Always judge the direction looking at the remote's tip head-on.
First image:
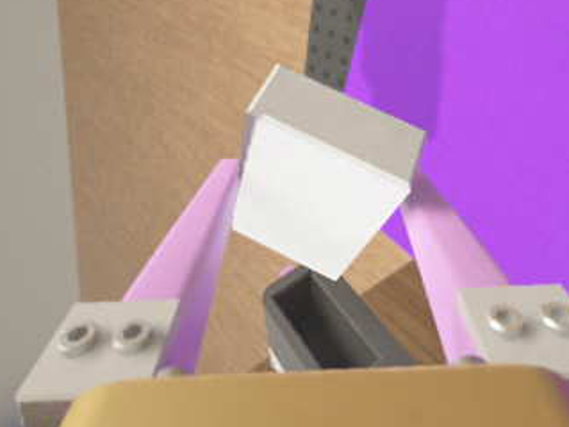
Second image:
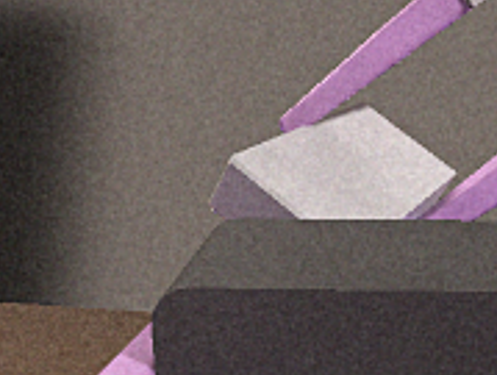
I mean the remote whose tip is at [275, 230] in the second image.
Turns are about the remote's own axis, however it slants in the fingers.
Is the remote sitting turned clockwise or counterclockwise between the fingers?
Counterclockwise
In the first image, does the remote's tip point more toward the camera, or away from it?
Away
